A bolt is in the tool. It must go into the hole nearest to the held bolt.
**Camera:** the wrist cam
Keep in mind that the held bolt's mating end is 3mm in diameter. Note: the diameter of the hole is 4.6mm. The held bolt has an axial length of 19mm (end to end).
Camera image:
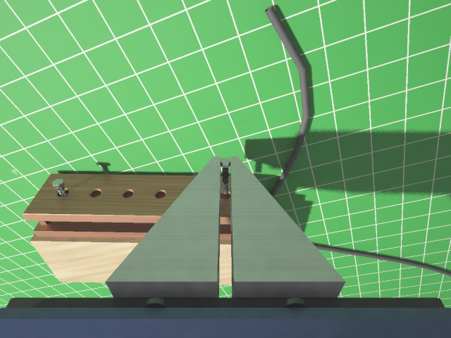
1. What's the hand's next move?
It's lined up and straight, so push it straight in.
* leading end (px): [225, 192]
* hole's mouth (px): [225, 195]
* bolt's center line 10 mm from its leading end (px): [225, 176]
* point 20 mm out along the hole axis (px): [225, 162]
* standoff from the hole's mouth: 1.9 mm
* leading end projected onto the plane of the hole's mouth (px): [225, 195]
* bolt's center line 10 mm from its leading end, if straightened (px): [225, 176]
